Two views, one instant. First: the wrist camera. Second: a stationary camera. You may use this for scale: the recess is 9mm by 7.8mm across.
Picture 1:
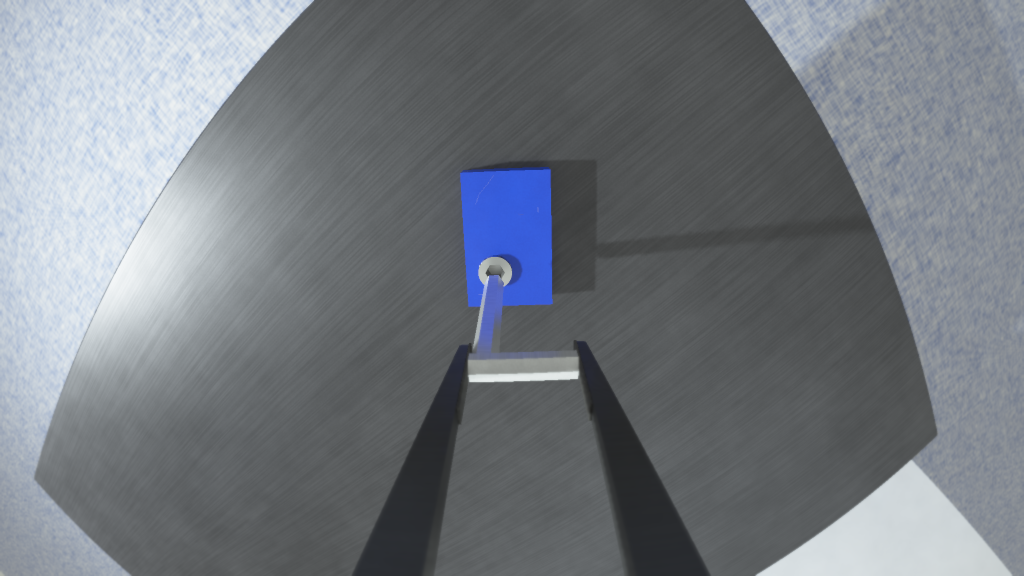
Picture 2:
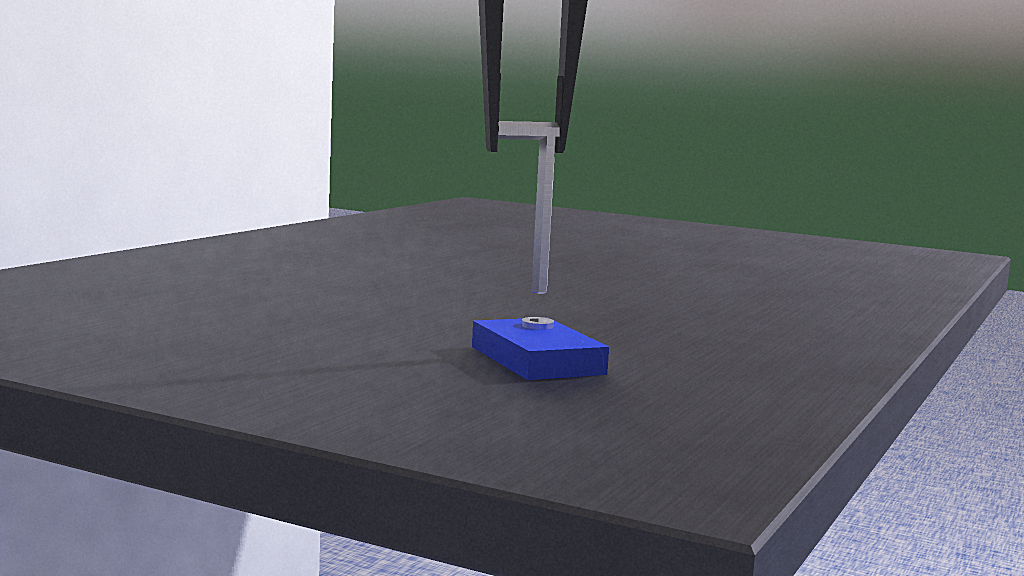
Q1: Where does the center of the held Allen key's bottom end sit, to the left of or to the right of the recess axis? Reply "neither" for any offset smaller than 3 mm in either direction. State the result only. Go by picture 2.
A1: neither
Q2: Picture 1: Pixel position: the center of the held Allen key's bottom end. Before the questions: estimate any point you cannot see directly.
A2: (494, 282)
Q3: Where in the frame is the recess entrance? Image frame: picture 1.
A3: (495, 272)
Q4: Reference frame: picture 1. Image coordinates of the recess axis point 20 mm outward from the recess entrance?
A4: (493, 287)
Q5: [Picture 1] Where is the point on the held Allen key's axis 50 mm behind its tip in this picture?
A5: (488, 330)
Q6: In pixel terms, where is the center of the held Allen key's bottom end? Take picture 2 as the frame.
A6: (539, 292)
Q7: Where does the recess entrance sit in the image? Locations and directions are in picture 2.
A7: (538, 320)
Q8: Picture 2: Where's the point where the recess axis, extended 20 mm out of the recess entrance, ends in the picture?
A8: (540, 279)
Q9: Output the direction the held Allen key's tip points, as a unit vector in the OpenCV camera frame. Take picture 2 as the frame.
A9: [-0.05, 0.98, 0.18]
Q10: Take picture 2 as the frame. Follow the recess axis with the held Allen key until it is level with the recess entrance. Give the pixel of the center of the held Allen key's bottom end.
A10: (537, 320)
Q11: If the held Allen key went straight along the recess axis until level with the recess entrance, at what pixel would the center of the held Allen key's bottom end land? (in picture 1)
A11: (495, 273)
